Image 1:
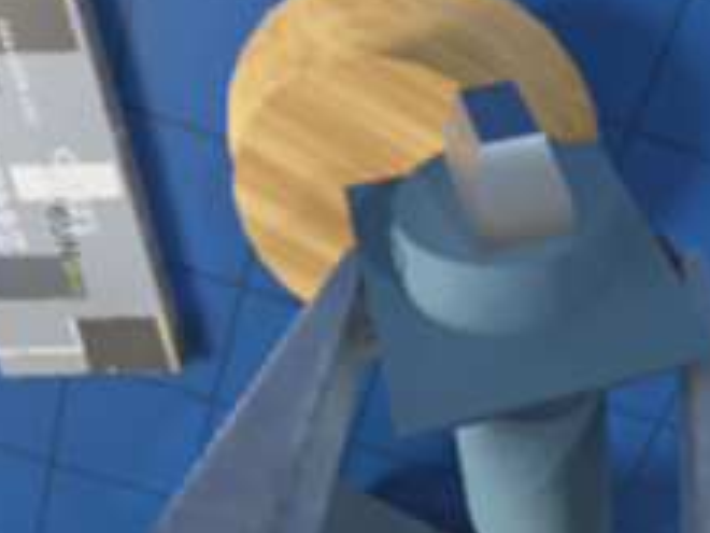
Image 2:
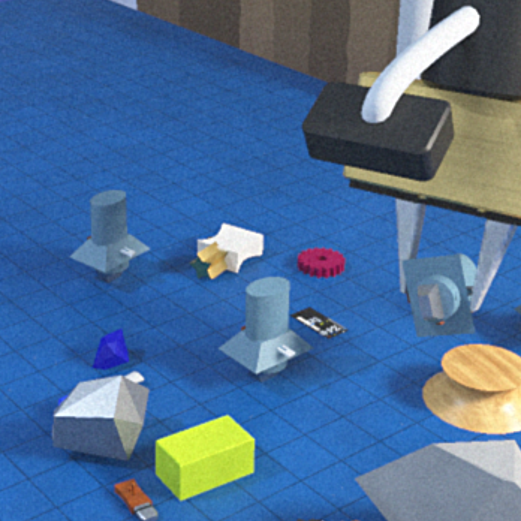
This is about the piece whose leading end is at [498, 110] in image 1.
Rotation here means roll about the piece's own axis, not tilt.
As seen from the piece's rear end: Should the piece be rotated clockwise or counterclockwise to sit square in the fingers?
counterclockwise
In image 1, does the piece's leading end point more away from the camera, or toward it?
toward
